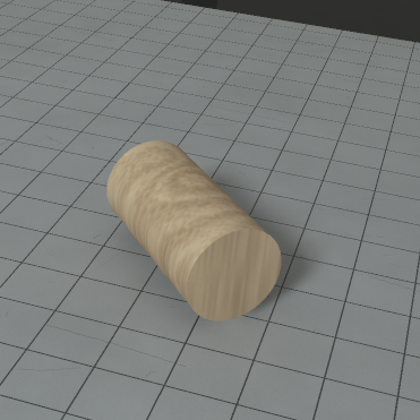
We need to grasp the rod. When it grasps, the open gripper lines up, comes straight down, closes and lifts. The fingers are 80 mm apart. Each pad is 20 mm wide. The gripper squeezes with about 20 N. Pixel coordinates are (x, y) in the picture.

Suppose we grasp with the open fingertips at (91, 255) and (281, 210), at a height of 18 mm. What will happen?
It's held firmly, and lifts cleanly.
